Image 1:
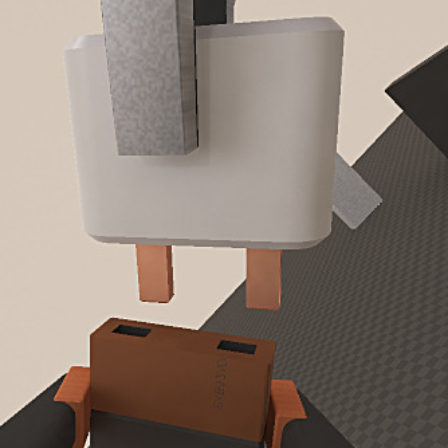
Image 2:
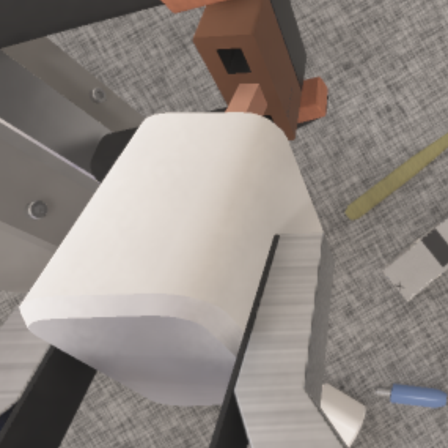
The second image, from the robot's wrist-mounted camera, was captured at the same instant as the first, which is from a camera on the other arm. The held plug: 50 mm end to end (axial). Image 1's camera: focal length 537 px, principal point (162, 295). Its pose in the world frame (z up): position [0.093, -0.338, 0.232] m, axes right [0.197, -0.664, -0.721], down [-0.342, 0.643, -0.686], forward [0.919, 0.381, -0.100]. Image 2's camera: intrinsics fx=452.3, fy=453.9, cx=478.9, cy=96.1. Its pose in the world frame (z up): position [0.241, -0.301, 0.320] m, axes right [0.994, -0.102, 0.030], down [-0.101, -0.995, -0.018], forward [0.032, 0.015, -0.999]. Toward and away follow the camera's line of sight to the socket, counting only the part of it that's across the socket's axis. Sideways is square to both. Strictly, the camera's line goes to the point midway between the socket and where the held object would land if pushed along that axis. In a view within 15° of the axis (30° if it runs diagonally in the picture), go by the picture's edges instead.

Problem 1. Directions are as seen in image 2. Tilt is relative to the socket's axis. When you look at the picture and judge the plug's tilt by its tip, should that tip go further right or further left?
The tip should go further left.

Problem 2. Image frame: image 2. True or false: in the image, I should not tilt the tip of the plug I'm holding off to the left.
False

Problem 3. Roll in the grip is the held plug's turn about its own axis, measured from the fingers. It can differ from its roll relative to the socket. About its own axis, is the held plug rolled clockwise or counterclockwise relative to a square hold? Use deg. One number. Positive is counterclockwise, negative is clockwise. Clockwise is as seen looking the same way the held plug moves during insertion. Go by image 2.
0

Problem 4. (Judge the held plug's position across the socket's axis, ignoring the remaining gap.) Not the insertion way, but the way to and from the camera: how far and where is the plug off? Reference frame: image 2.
2.0 mm too far from the camera

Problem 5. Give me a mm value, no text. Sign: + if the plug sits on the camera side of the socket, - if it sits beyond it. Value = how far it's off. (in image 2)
-2.0

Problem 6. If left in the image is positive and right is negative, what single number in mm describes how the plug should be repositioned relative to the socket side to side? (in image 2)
+5.3 mm

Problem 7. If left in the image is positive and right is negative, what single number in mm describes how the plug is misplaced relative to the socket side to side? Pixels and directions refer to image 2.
-5.3 mm

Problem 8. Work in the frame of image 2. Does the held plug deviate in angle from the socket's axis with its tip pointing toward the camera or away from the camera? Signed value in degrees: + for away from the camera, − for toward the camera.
+1
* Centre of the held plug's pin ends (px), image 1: (208, 303)
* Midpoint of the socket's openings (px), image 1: (183, 338)
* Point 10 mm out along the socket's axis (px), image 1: (185, 291)
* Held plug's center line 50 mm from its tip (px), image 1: (202, 30)
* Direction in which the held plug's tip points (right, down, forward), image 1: [0.05, 0.92, 0.38]
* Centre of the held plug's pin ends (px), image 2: (268, 127)
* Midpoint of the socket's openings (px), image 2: (250, 95)
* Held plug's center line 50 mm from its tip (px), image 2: (174, 369)
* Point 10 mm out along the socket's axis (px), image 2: (242, 128)
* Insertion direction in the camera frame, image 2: [-0.15, -0.73, 0.66]
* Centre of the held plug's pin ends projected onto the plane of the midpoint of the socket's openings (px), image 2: (273, 105)
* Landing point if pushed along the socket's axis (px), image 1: (206, 334)
